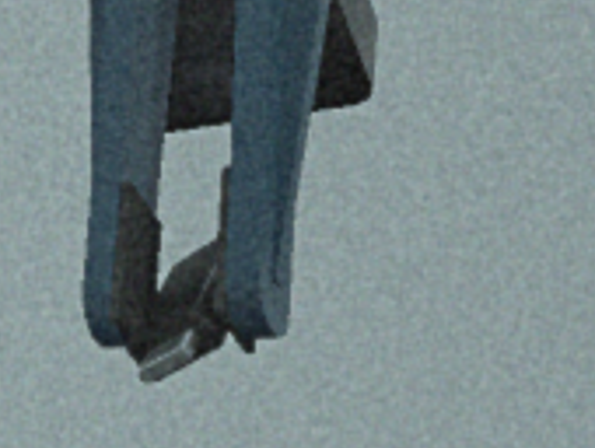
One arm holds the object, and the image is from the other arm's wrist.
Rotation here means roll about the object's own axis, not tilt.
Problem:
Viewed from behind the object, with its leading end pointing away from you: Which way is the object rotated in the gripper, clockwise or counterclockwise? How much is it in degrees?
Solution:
26 degrees clockwise
